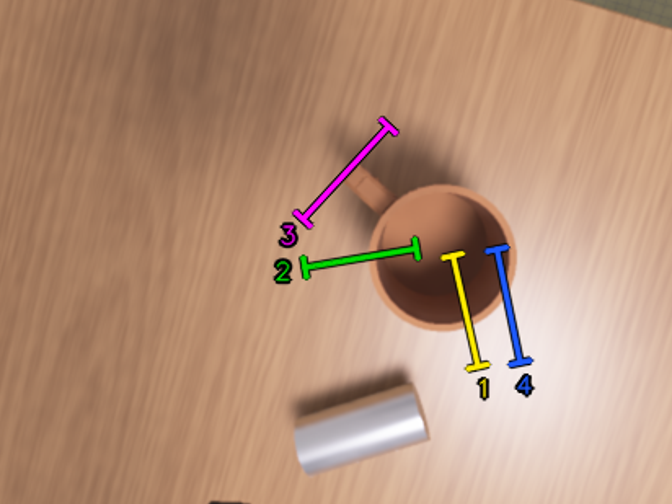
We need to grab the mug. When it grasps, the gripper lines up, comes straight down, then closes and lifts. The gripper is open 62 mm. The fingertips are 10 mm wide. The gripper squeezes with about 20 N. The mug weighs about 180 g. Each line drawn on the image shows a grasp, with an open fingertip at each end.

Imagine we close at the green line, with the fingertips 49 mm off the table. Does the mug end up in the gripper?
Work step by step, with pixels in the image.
Open fingertips: (304, 267) and (416, 248)
Way in: clear.
The fingers overlap it by 31 mm from their tips.
Width at the pads: 4 mm
Once gripped, the pads press on it head-on.
Weight: about 180 g
Center of mass: (429, 241), 30 mm horizontally from the middle of where it's gripped
The pads can hold that.
Answer: Yes.
